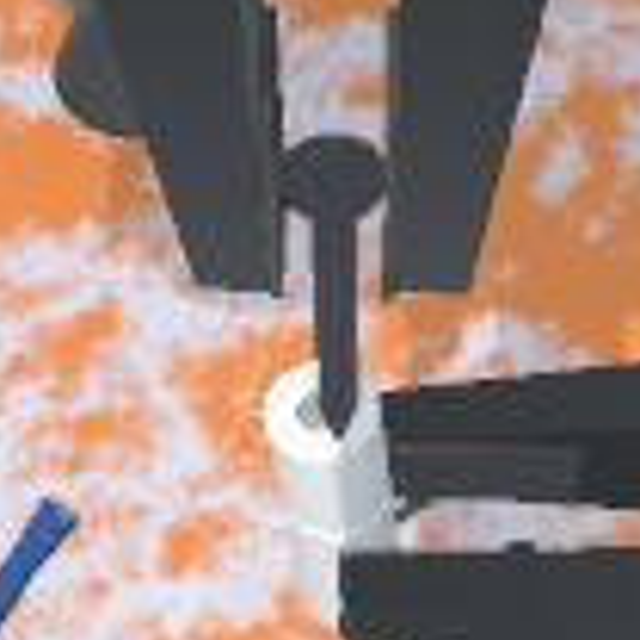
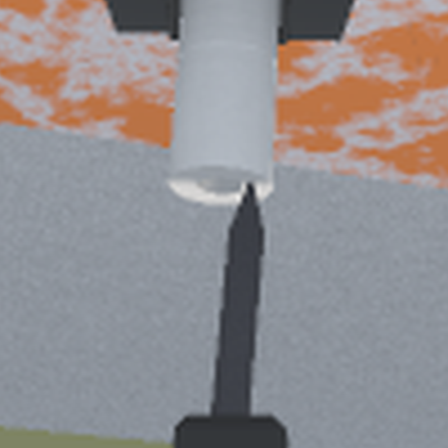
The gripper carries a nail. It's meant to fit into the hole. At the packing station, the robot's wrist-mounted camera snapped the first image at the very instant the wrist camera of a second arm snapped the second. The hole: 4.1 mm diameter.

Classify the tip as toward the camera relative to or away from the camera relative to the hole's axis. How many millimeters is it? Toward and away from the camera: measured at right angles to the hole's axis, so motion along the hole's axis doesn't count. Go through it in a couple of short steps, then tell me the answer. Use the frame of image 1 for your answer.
Image 1: tip at (338, 438), hole at (321, 410)
Image 2: tip at (251, 183), hole at (220, 186)
Let g be the gap along the axis, d the offset away from image 1's camera, and s the offset to the right in image 1
s ≈ 1.0 mm
In image 1 it looks -2.4 mm out along the axis: 0.54 g + 0.84 d = -2.4
In image 2 it looks -0.4 mm out along the axis: 0.93 g + 0.07 d - 0.36 s = -0.4
Solving: g = 0.2 mm, d = -3.0 mm
Final answer: 3.0 mm toward
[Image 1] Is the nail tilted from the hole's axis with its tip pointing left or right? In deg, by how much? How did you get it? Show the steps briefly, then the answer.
Tip at (338, 438)
30 mm back along its center line: (333, 188)
If it were straight, that would be at (298, 203)
The difference has a component of 37.1 px right
At about 15.04 px/mm, that's 37.1 / 15.04 = 2.5 mm
Its rear end leans asin(2.5 / 30) = 5° that way, so its tip points left
Final answer: 5 degrees left
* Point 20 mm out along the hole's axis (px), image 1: (294, 261)
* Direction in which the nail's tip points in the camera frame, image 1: [0.06, 0.58, 0.81]
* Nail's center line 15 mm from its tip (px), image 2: (236, 343)
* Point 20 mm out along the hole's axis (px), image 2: (207, 407)
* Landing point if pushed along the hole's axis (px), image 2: (251, 181)
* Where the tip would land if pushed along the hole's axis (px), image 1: (338, 439)
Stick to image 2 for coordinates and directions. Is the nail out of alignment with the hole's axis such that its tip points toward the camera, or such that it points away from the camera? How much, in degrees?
4 degrees away
